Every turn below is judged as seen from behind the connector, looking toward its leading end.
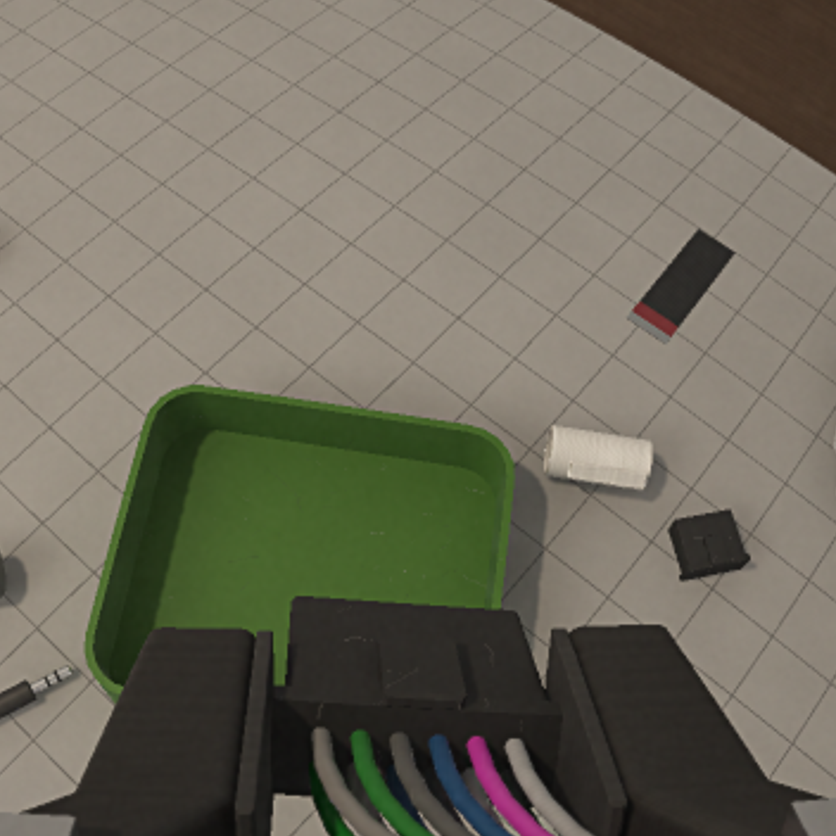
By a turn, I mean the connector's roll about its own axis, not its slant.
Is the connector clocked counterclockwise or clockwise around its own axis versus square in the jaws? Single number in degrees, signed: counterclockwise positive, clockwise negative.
-5
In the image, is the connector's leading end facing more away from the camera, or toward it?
Away
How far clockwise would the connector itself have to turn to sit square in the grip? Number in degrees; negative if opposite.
-5
